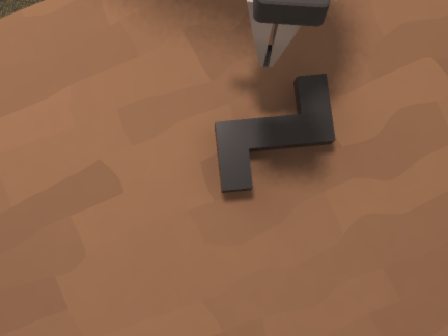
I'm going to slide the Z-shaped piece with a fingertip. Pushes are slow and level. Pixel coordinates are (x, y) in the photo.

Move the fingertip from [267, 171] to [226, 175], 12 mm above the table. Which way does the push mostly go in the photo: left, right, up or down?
left

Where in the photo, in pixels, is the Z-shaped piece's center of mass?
[273, 133]

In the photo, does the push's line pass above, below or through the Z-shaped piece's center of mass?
Below it

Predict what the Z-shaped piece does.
It slides, and turns clockwise by about 10° (seen from above).
